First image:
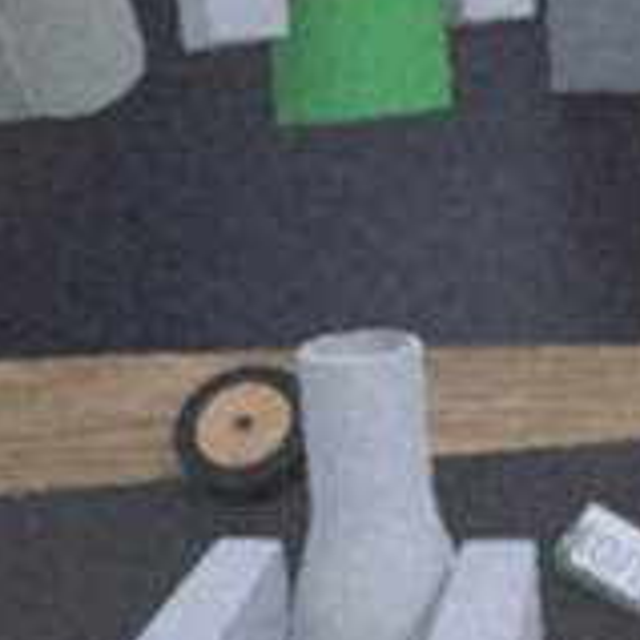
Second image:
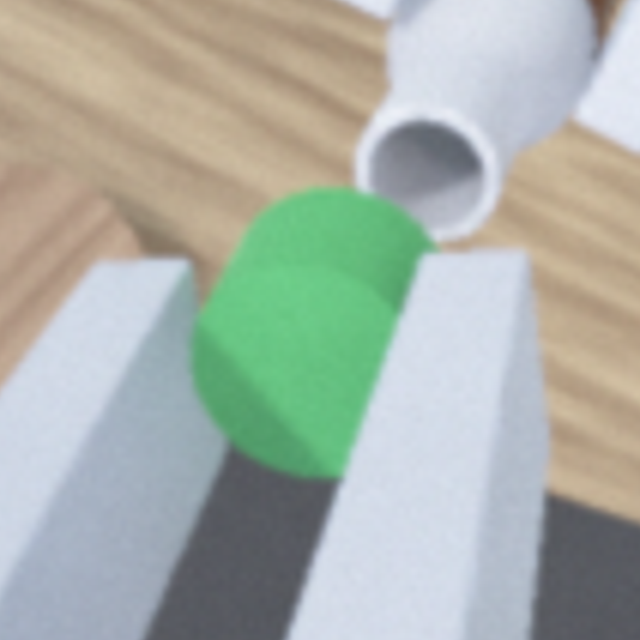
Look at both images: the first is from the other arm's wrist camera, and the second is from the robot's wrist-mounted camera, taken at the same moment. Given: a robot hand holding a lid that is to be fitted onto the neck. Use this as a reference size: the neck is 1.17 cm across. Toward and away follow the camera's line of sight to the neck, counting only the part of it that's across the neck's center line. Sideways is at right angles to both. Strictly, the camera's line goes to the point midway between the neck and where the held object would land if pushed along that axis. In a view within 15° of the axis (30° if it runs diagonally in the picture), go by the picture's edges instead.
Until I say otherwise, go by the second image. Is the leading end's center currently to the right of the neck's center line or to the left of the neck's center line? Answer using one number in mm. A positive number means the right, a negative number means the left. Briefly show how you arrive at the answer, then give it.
Leading end at [343, 288], neck at [426, 175]
Gap along the axis ≈ 21.2 mm
Pushed straight on, it lands at [407, 167]
Its miss has a component of 20.7 px to the left
Scale that way ≈ 12.67 px/mm
Offset = 20.7 / 12.67 = 1.6 mm
=> -1.6

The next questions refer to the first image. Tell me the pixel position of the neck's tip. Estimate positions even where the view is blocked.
[359, 344]

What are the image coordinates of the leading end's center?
[364, 116]

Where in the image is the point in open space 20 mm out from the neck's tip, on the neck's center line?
[347, 130]

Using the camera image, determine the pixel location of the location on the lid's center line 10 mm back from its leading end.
[356, 7]

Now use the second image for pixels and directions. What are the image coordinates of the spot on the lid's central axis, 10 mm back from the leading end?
[312, 360]

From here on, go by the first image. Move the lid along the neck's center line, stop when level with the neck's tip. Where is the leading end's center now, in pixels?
[376, 344]
